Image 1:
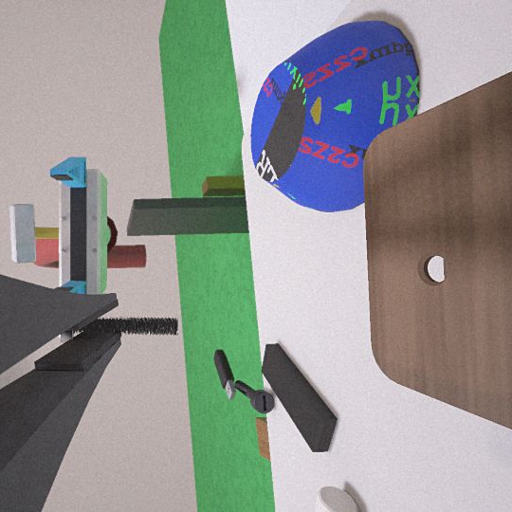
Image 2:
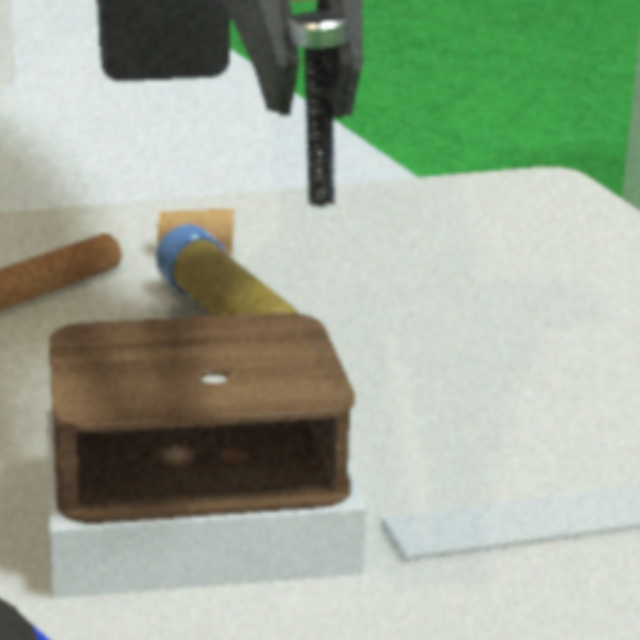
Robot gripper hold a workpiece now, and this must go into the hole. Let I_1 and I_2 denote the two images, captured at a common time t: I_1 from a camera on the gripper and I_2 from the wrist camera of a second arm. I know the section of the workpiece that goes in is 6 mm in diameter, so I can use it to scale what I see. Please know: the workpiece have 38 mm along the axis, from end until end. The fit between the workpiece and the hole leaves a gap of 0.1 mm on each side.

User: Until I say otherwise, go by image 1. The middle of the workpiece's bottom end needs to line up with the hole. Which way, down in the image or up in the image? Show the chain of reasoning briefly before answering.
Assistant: Leading end at (177, 326), hole at (432, 269)
Gap along the axis ≈ 53.6 mm
Pushed straight in, it lands at (340, 320)
Its miss has a component of 47.9 px down in the image
Scale that way ≈ 3.62 px/mm
Offset = 47.9 / 3.62 = 13.2 mm
Answer: Up
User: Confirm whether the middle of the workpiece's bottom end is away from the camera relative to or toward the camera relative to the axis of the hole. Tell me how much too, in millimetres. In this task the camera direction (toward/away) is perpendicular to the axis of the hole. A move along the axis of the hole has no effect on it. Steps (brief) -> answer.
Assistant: Image 1: leading end at (177, 326), hole at (432, 269)
Image 2: leading end at (321, 202), hole at (214, 374)
Let g be the gap along the axis, d the offset away from image 1's camera, and s the offset downward in image 1
s ≈ 13.2 mm
In image 1 it looks 62.5 mm out along the axis: 0.73 g + 0.69 d - 0.05 s = 62.5
In image 2 it looks 34.1 mm out along the axis: 0.9 g - 0.43 d + 0.11 s = 34.1
Solving: g = 53.1 mm, d = 35.3 mm
Answer: Away, 35.3 mm
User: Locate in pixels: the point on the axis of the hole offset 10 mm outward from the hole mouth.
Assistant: (390, 270)
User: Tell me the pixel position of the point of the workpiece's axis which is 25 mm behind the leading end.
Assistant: (99, 325)
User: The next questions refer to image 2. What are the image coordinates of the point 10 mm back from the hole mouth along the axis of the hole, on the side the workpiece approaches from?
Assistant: (214, 335)
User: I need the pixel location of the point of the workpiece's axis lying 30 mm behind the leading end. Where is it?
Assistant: (318, 56)
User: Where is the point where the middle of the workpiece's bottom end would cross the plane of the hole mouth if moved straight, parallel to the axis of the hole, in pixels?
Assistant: (314, 439)
